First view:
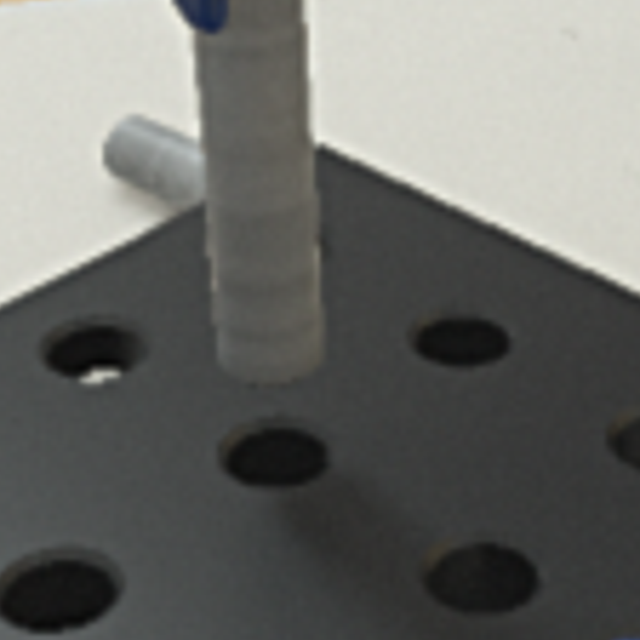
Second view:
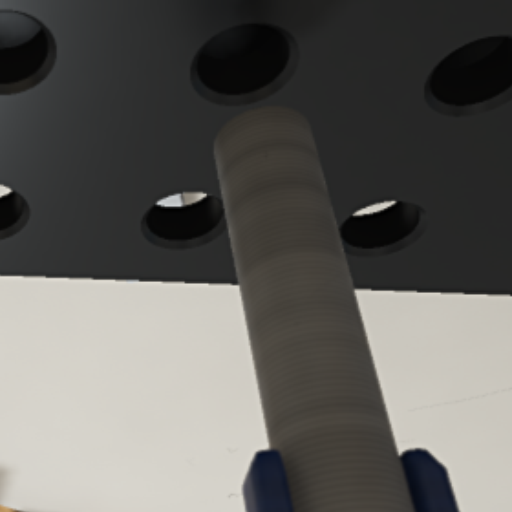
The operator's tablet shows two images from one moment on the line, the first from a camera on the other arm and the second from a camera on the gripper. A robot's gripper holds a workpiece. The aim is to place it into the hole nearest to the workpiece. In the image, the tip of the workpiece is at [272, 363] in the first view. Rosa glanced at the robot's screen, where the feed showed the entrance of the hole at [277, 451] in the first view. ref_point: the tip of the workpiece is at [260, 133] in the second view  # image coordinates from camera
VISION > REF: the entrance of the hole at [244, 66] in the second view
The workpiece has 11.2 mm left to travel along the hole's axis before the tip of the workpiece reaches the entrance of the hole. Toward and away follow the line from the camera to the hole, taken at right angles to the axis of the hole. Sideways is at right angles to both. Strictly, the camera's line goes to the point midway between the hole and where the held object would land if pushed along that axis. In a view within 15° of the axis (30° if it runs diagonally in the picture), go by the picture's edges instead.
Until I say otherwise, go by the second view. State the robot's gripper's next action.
It's lined up and straight, so push it straight in.
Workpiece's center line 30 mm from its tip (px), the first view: [254, 96]
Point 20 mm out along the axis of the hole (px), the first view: [267, 289]
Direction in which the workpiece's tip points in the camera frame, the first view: [-0.03, 0.82, 0.57]
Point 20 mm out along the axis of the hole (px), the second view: [273, 194]
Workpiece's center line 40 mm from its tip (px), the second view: [335, 463]
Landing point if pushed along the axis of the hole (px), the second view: [244, 65]
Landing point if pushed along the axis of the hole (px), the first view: [277, 452]
